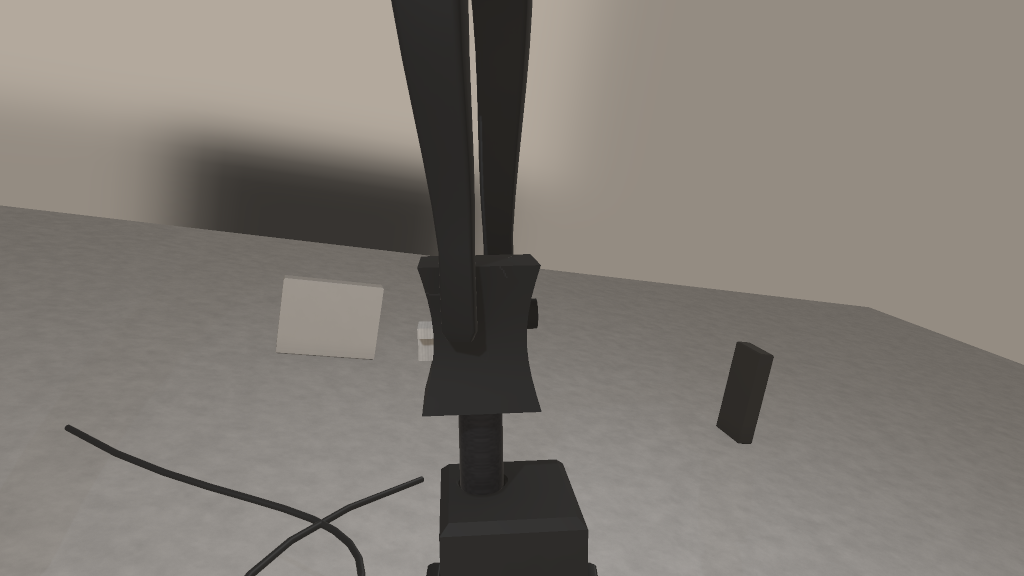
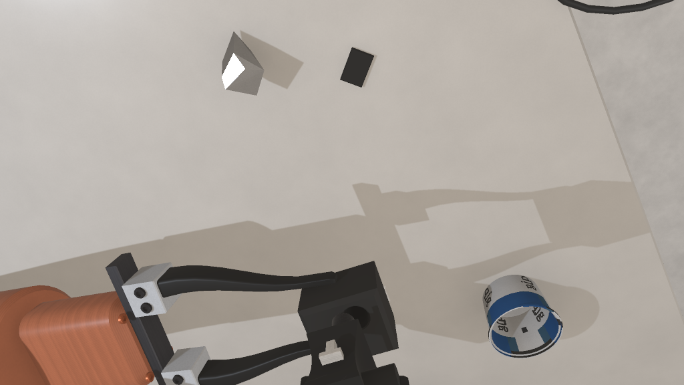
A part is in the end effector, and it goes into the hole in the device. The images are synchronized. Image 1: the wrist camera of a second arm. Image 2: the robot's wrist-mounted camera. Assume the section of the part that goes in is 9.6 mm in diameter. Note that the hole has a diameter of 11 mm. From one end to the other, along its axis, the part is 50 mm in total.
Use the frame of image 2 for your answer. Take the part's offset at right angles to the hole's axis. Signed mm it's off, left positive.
4.9 mm

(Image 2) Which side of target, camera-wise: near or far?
Far.

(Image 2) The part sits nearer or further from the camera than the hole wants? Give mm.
Further, 1.4 mm.

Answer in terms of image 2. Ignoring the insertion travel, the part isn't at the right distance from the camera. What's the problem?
It's too far from the camera.
